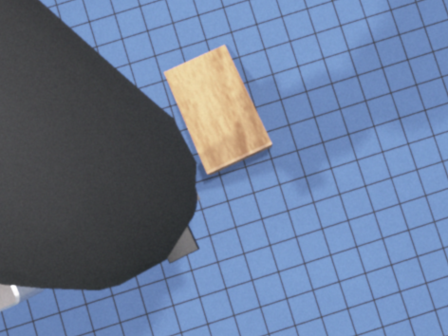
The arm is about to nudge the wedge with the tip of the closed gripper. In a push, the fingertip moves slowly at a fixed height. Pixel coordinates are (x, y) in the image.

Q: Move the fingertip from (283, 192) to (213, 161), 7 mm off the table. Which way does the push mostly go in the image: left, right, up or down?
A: left

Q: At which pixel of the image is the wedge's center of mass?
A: (223, 122)

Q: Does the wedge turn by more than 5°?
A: Yes.
